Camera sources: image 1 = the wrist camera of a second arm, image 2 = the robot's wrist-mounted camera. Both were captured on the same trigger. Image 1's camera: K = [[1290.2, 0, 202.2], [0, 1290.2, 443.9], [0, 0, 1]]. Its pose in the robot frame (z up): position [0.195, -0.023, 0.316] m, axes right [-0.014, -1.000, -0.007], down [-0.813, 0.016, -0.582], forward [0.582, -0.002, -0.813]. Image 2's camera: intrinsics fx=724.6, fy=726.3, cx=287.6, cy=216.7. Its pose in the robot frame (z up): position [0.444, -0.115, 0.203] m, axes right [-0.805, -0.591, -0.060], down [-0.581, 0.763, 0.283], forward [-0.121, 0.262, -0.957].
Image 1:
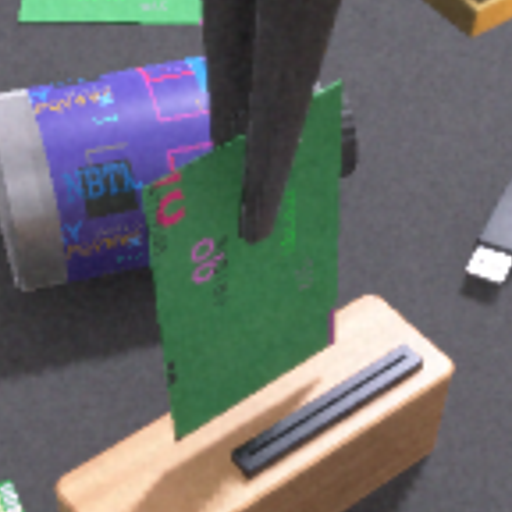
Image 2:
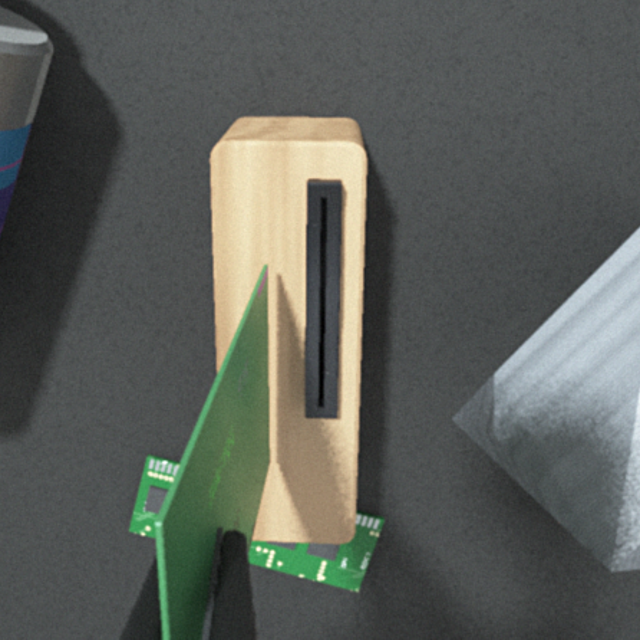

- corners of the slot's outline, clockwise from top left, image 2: [320, 200], [327, 200], [324, 405], [318, 404]
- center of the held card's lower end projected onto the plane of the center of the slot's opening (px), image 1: [256, 399]
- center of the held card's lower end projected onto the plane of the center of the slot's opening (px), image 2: [268, 360]
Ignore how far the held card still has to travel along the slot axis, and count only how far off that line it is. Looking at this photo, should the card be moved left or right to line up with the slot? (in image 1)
It should be moved right.
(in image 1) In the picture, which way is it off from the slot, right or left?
left
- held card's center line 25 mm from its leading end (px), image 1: [254, 327]
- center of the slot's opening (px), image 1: [330, 403]
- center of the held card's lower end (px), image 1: [257, 391]
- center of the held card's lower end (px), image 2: [267, 367]
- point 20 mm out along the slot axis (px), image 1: [335, 356]
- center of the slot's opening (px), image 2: [322, 307]
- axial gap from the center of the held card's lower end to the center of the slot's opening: 3 mm
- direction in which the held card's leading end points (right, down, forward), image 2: [0.12, -0.30, 0.95]
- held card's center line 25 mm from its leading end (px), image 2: [249, 426]
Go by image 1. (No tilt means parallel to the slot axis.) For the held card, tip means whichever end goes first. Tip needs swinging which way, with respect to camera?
Away from the camera.
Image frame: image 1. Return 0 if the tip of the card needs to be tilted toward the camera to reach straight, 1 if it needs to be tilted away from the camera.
1
